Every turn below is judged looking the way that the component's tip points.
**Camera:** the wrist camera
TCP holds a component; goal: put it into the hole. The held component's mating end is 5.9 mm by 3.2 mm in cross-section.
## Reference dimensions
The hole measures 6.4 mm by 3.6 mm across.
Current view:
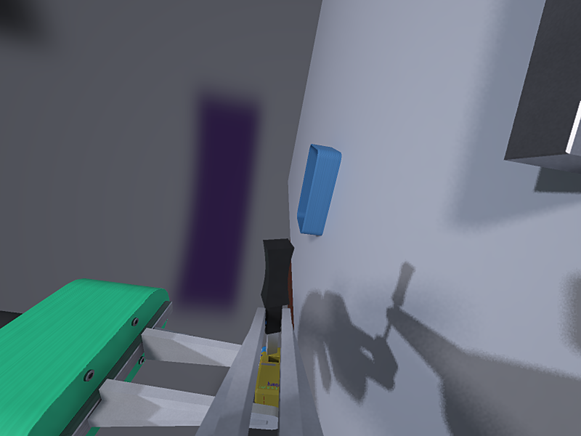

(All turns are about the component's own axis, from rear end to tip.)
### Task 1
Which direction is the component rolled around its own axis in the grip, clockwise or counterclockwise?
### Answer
Counterclockwise
